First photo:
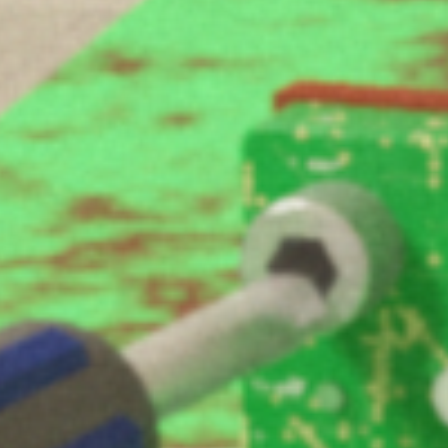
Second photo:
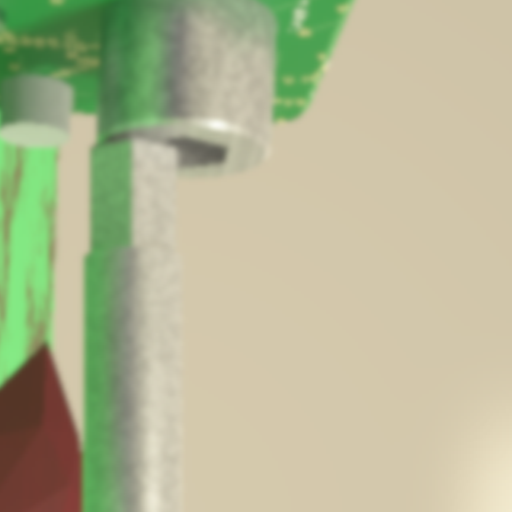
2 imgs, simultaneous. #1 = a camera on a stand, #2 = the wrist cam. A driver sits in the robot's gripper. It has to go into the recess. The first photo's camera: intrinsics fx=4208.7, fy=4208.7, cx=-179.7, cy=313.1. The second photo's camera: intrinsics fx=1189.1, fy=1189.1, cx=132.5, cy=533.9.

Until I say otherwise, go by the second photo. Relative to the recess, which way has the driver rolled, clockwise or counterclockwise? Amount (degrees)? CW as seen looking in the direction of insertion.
0 degrees
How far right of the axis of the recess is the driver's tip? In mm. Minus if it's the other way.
-4.6
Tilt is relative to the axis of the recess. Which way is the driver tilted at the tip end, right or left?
Left
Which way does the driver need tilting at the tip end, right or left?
Right
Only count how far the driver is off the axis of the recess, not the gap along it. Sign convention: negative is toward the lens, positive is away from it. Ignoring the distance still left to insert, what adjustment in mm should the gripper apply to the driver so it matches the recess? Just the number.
1.2
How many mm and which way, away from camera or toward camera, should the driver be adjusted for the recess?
1.2 mm away from the camera.
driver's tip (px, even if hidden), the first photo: (293, 307)
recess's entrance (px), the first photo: (302, 270)
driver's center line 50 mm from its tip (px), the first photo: (118, 399)
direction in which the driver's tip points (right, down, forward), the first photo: [0.48, -0.20, 0.86]
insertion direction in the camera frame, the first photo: [0.48, -0.24, 0.85]
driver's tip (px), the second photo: (133, 150)
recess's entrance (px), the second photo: (182, 153)
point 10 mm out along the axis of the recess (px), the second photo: (177, 259)
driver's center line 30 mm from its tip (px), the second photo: (133, 473)
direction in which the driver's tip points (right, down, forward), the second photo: [0.00, -1.00, 0.00]
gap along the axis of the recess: 0.3 mm
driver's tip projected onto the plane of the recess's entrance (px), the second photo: (133, 147)
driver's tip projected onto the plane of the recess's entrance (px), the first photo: (293, 307)
